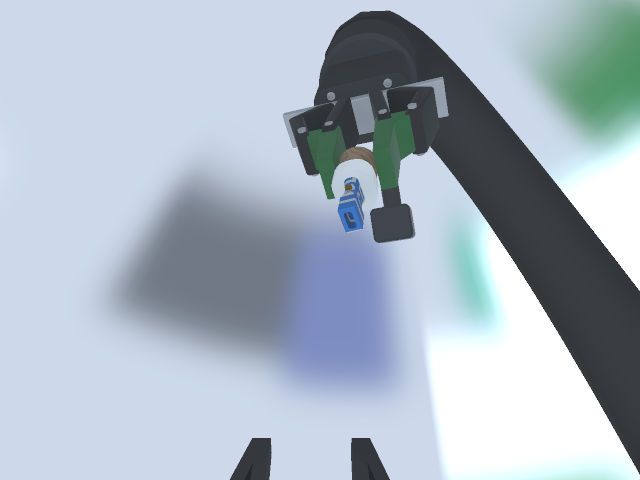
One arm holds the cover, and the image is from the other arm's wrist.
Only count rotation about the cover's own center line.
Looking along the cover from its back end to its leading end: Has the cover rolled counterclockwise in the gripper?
no

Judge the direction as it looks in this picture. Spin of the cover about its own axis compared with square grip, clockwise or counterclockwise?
counterclockwise

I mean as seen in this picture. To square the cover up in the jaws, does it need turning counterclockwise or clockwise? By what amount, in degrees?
clockwise, 5°
